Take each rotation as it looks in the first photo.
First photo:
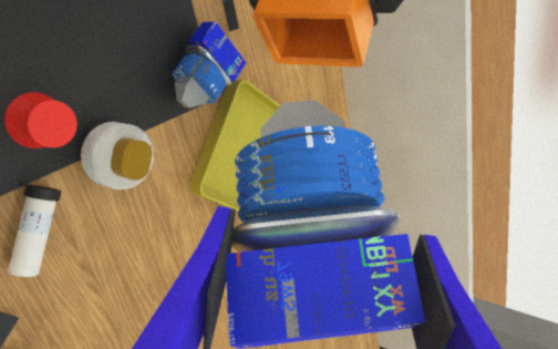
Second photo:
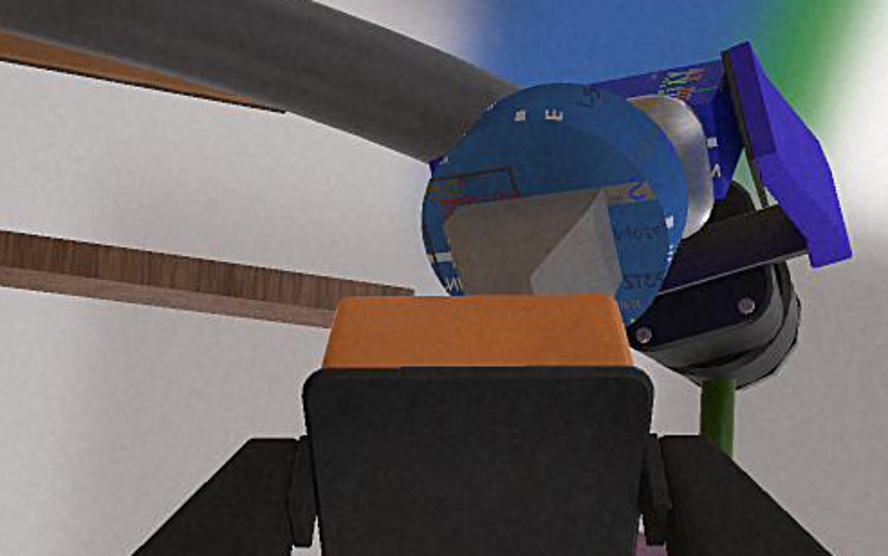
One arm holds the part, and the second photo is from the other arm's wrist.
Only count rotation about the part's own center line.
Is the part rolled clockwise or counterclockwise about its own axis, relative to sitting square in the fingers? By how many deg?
Counterclockwise, 7.0°
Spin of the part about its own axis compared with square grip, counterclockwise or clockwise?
Counterclockwise
